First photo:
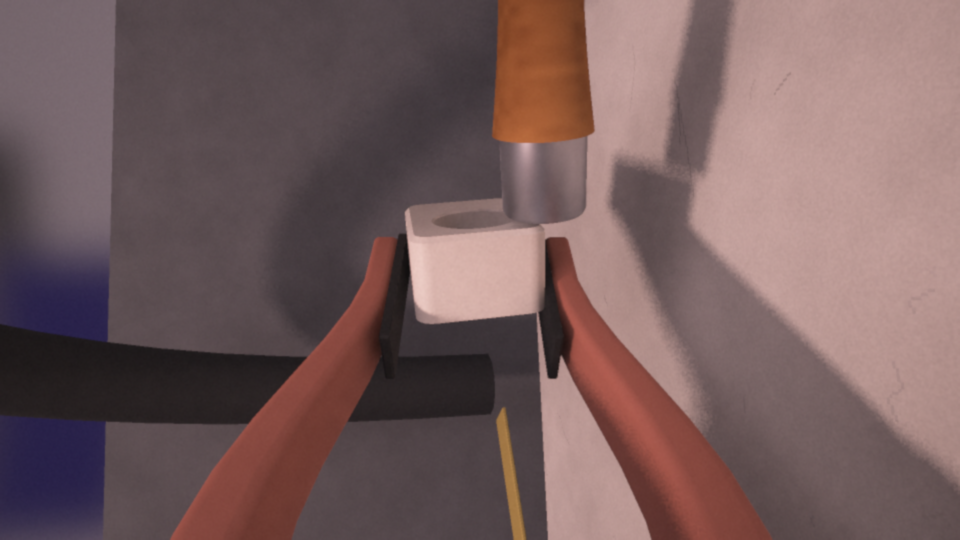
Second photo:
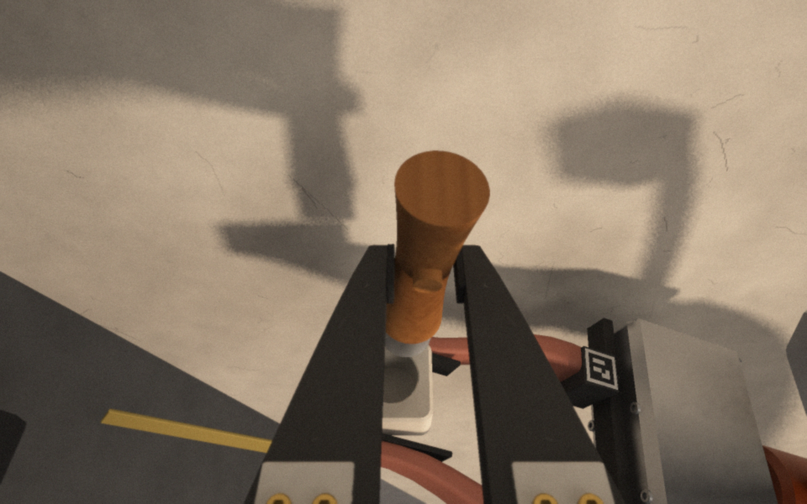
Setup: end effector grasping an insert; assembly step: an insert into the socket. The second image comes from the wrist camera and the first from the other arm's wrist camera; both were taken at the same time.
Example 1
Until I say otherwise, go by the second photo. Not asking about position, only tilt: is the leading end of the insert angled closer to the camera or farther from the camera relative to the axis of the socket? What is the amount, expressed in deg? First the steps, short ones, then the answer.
If it were straight, the insert would be seen about 25° from end-on
It's seen about 23° from end-on
Its rear end leans 25 - 23 = 2° closer to the camera, so its leading end points farther from the camera
Answer: farther, 2°

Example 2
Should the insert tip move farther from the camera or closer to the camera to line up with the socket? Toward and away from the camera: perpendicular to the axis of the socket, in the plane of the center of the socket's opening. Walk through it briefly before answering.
The second photo: leading end at [405, 333], socket at [390, 375]
The first photo: leading end at [544, 210], socket at [474, 218]
Let g be the gap along the axis, d the offset away from the second photo's camera, and s the offset to the right in the second photo
s ≈ 5.8 mm
In the second photo it looks 14.6 mm out along the axis: 0.34 g + 0.94 d - 0.04 s = 14.6
In the first photo it looks 0.9 mm out along the axis: 0.97 g + 0.04 d - 0.22 s = 0.9
Solving: g = 1.6 mm, d = 15.2 mm
Answer: closer

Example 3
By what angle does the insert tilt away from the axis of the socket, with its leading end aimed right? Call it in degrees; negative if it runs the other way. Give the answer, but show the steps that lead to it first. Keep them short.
Leading end at [405, 333]
50 mm back along its center line: [422, 266]
If it were straight, that would be at [404, 260]
The difference has a component of 17.1 px right
At about 3.49 px/mm, that's 17.1 / 3.49 = 4.9 mm
Its rear end leans asin(4.9 / 50) = 6° that way, so its leading end points left
Answer: -6
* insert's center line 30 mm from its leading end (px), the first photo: [541, 71]
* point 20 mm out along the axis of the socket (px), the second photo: [389, 353]
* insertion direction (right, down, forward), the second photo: [0.00, 0.56, 0.83]
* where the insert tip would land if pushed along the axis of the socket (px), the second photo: [405, 335]
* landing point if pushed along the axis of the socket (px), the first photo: [544, 217]

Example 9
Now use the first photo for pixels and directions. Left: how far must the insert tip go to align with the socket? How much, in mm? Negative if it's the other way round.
16.2

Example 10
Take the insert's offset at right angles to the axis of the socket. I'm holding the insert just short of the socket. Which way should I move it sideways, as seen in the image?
Left.

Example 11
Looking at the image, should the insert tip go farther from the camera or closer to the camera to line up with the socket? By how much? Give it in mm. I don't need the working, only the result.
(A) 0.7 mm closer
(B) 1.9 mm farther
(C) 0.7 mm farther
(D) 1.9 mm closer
B

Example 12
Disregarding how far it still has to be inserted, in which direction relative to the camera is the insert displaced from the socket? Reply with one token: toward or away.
toward
